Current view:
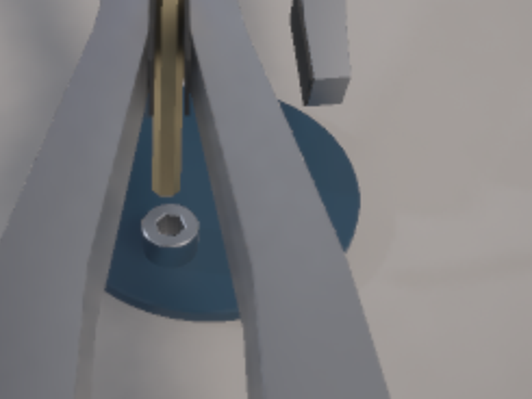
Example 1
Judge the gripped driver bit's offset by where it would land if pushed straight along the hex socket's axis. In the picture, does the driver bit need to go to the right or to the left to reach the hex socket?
It needs to go to the right.
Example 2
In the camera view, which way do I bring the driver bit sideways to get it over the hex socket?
To the right
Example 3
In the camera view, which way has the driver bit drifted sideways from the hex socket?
To the left
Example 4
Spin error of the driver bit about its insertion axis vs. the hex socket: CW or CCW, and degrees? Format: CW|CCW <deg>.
CCW 13
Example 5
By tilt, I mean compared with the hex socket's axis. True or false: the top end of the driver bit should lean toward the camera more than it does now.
True
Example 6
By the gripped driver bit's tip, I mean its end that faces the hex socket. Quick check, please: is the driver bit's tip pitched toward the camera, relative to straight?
Yes
